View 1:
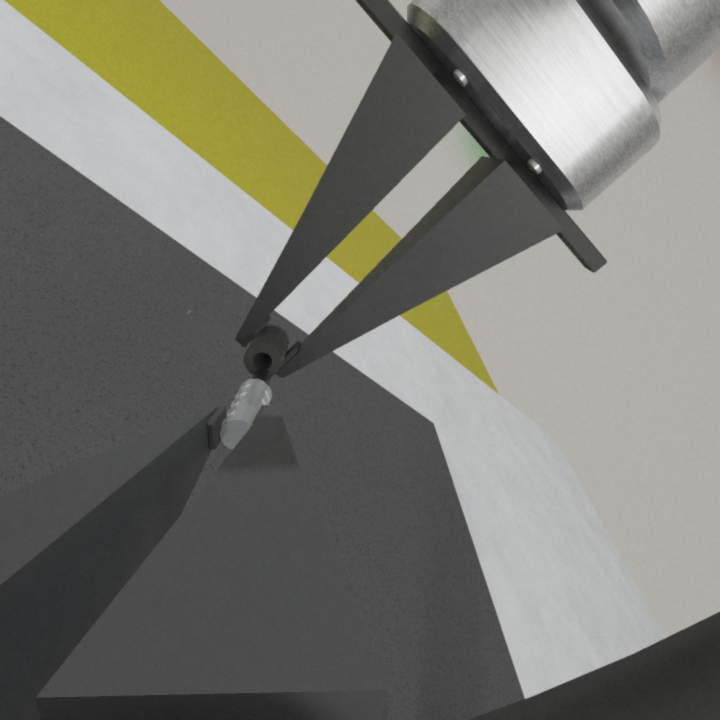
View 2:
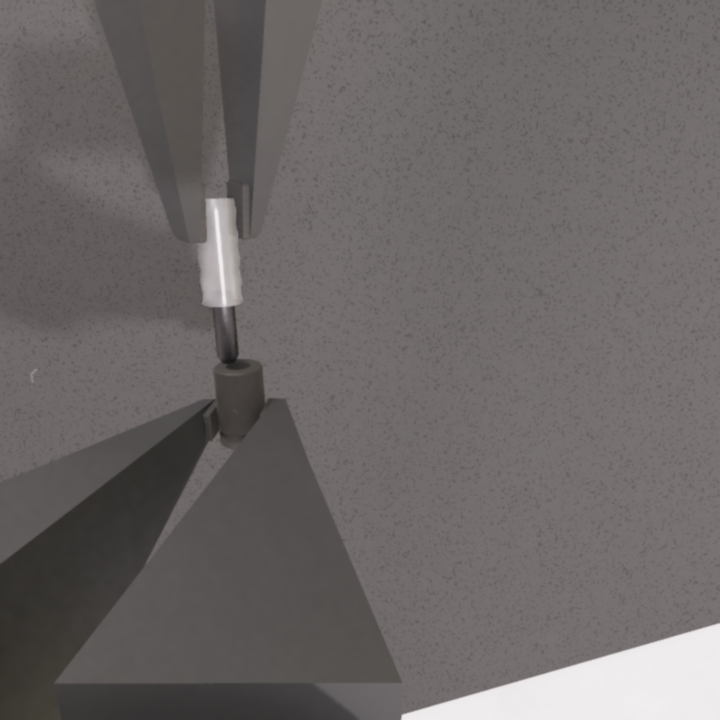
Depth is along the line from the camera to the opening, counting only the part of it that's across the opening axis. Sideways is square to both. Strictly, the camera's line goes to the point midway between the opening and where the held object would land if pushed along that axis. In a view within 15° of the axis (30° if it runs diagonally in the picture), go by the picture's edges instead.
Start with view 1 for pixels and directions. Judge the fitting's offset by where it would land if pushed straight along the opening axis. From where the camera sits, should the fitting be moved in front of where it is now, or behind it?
in front
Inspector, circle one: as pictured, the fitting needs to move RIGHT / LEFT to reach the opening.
Left
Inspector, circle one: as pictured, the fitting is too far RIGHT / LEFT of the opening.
Right
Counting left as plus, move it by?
2.2 mm
